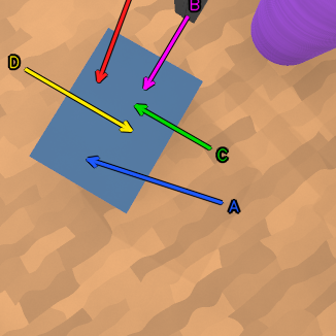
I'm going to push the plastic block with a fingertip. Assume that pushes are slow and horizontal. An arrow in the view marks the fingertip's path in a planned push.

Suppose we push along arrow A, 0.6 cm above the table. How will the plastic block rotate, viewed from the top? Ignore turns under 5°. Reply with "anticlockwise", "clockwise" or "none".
clockwise
